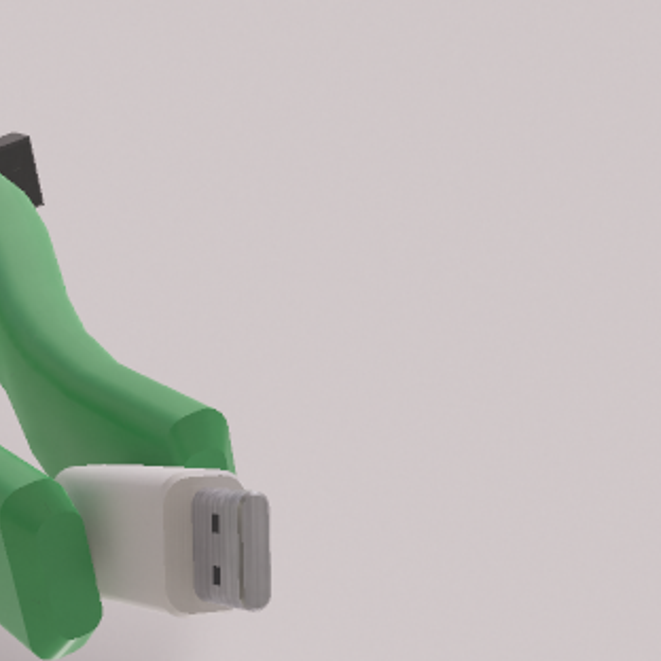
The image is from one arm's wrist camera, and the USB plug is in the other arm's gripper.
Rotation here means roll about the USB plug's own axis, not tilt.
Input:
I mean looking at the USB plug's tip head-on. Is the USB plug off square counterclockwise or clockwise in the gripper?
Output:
clockwise

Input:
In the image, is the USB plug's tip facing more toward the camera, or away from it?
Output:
toward

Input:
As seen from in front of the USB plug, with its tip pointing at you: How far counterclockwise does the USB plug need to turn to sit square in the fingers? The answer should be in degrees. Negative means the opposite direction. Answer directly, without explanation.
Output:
18.4
